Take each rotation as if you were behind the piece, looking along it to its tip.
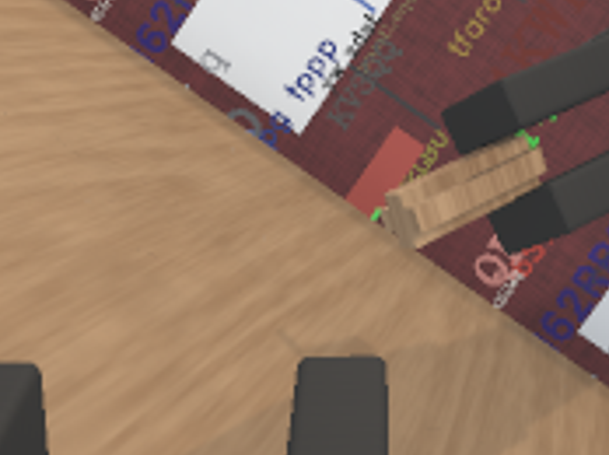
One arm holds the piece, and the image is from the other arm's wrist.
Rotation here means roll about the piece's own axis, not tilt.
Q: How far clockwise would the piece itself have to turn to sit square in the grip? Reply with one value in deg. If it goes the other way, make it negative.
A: 14

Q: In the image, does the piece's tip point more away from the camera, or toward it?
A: Toward
